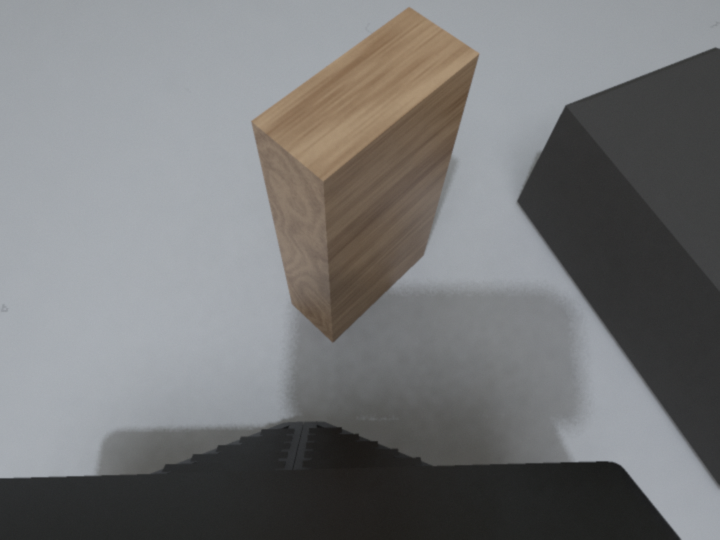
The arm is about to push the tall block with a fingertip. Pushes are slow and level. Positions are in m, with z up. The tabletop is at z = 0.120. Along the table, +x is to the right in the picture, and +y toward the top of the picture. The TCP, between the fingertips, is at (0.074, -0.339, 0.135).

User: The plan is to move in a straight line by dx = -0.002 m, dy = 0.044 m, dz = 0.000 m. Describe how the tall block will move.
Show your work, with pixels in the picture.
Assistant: The push goes from (304, 435) to (303, 283).
In the picture, it goes mostly up.
The center of mass is at (363, 208). Projected to the push's height, it's at (360, 258).
The push's line passes left of the center of mass.
Pushing up, left of the center of mass, turns it clockwise.
Answer: It slides, and turns clockwise by about 15° (seen from above).

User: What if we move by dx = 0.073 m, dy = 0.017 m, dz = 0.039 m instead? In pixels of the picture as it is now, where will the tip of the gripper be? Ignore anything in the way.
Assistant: (639, 324)

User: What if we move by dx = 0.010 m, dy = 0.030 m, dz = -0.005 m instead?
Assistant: (343, 333)
